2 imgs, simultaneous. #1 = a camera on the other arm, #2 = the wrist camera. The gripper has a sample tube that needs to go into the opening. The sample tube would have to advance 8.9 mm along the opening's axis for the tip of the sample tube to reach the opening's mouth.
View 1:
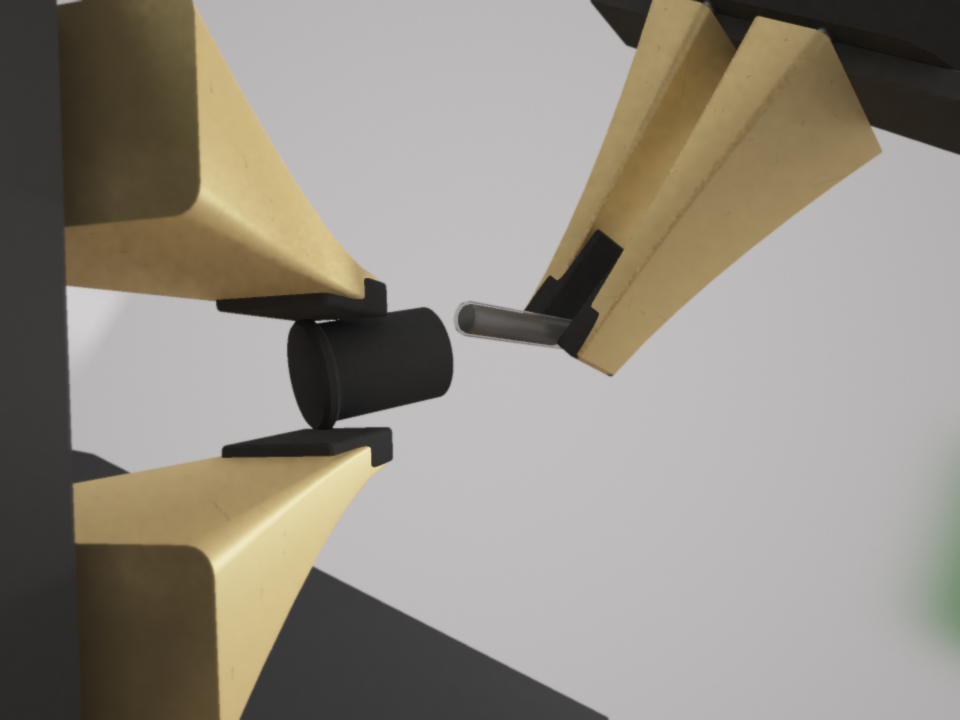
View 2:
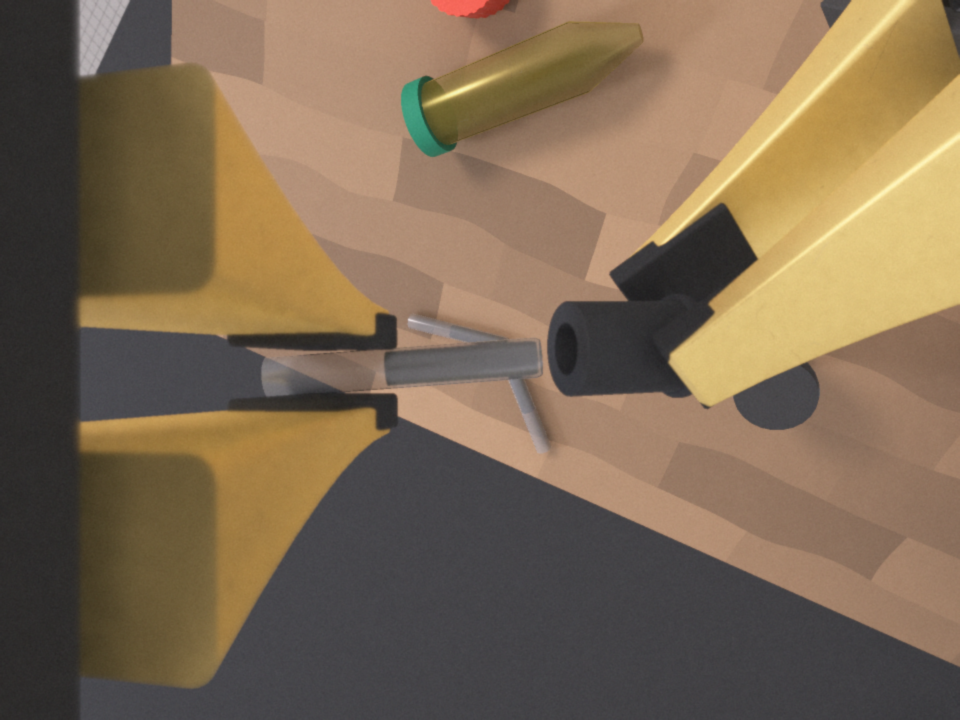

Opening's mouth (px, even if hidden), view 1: (431, 352)
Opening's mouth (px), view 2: (565, 348)
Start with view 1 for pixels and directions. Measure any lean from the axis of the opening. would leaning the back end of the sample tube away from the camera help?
no
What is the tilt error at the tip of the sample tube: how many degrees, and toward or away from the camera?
13° toward the camera
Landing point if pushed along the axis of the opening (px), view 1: (430, 323)
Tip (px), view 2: (540, 357)
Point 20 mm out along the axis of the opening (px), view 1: (502, 338)
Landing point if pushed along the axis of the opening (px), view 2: (579, 356)
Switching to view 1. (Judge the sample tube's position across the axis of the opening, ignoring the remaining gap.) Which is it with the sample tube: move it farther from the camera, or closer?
Move it farther from the camera, 2.4 mm.
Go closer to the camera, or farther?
Farther.
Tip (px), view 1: (464, 317)
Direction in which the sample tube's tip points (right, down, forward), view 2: [1.00, -0.07, -0.01]
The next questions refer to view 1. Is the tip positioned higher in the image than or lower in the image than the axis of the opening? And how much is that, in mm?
Higher, 6.4 mm
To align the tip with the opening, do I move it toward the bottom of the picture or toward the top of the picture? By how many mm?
Down, 6.4 mm
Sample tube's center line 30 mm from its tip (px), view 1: (548, 331)
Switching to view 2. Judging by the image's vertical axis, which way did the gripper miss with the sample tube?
Down
